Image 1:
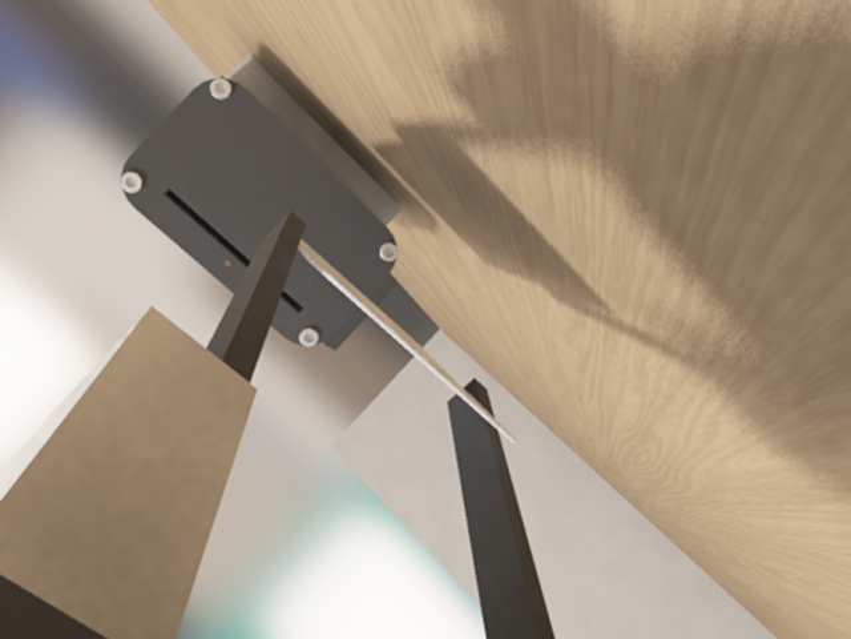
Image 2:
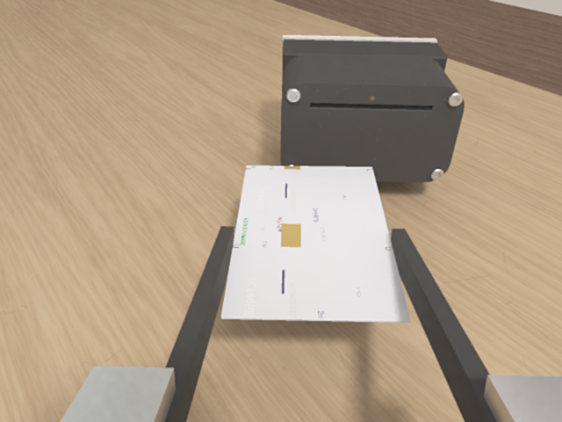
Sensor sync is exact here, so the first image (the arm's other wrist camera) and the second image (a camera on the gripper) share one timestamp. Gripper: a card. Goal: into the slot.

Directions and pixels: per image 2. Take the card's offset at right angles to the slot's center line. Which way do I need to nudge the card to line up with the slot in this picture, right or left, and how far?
Right, 31.0 mm
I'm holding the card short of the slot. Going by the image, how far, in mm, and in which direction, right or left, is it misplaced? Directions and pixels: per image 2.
31.0 mm, left
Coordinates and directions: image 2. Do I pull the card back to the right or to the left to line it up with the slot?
right
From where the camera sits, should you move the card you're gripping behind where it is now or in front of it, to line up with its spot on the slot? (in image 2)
In front
